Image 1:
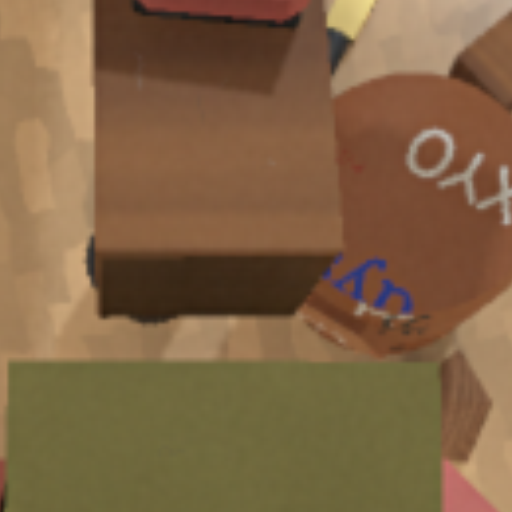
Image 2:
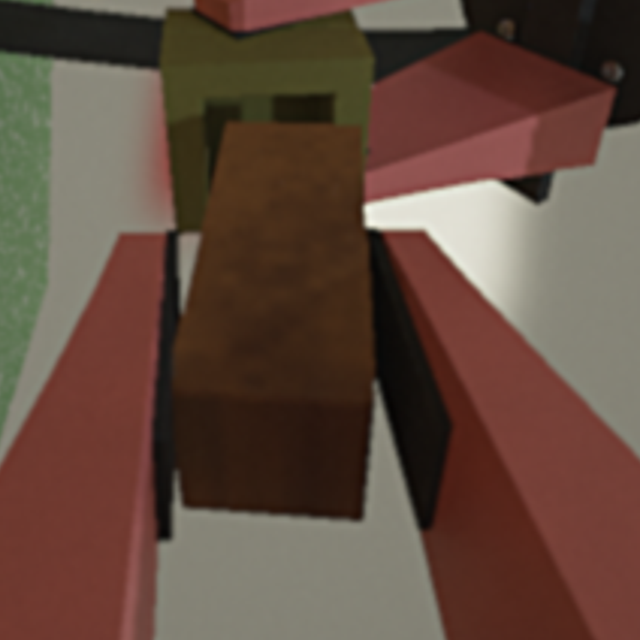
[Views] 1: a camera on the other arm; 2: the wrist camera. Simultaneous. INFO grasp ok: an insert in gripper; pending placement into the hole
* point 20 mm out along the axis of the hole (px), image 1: (204, 157)
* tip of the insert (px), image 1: (207, 290)

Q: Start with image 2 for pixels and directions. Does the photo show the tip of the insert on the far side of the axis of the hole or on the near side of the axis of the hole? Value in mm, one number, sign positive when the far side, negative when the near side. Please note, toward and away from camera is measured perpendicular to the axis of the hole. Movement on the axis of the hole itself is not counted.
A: 0.6
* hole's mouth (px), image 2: (268, 152)

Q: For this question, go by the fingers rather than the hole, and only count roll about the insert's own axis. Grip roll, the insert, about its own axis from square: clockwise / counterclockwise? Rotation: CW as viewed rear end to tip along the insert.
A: counterclockwise
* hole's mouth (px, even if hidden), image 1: (205, 369)

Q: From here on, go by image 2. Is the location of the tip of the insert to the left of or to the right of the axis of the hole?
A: right

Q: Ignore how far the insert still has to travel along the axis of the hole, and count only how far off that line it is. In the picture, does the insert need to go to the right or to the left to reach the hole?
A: It needs to go to the left.

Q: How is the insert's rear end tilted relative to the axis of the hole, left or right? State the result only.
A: left

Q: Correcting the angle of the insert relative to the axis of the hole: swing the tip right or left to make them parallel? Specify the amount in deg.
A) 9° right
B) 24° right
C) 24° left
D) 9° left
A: D
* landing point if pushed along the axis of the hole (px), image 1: (207, 368)
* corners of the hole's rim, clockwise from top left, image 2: (203, 101), (332, 95), (327, 198), (209, 204)
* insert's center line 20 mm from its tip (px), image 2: (286, 264)
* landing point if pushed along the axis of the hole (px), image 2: (289, 151)
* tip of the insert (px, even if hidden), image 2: (293, 176)
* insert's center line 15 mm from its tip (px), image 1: (201, 136)
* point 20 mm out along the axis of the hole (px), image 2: (279, 229)
